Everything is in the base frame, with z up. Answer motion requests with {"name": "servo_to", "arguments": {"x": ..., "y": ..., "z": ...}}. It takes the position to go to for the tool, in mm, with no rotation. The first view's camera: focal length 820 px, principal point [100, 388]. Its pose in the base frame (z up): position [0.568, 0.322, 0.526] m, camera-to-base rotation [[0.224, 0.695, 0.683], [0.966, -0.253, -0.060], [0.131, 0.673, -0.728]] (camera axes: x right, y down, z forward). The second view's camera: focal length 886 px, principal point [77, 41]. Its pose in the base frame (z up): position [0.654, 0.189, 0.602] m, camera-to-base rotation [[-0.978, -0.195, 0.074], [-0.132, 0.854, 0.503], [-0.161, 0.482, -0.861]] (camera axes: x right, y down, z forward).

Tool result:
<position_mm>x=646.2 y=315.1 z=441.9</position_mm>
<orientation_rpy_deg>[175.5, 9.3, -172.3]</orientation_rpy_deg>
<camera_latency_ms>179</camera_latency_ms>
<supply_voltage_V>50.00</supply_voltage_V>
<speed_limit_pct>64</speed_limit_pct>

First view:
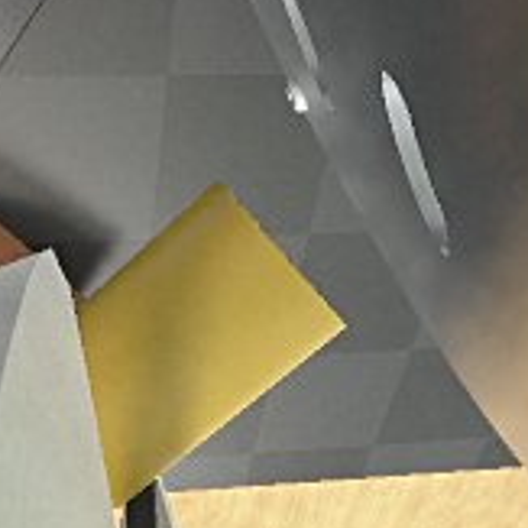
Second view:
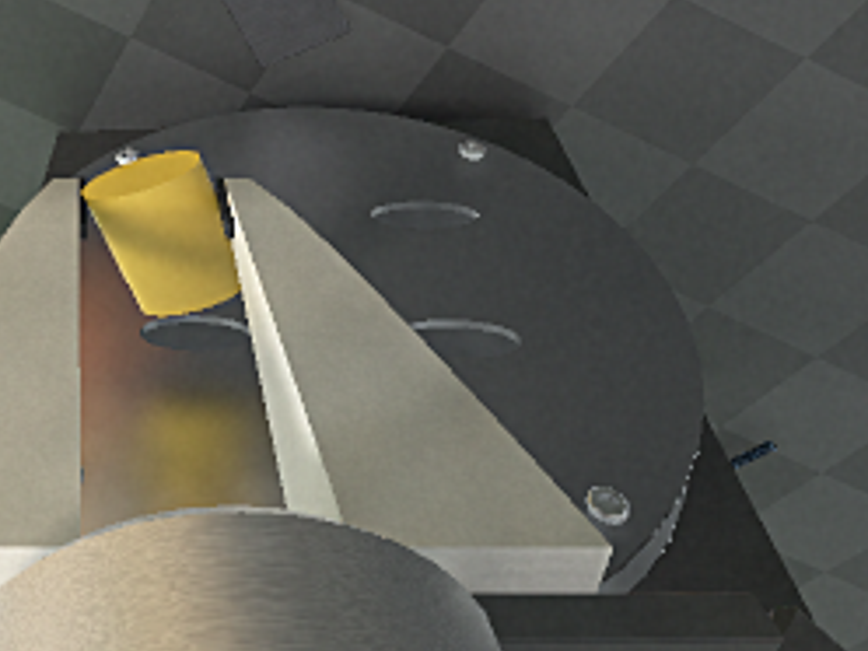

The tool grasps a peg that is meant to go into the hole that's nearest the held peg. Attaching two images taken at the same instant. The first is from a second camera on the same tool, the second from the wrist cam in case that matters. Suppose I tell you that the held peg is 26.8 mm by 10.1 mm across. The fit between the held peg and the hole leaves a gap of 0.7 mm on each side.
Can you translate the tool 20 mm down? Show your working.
Now at x=646.2 y=315.1 z=441.9
Move by x=0.0 y=0.0 z=-20.0
x: 646.2 + 0.0 = 646.2
y: 315.1 + 0.0 = 315.1
z: 441.9 - 20.0 = 421.9
So: {"name": "servo_to", "arguments": {"x": 646.2, "y": 315.1, "z": 421.9}}
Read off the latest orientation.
[175.5, 9.3, -172.3]
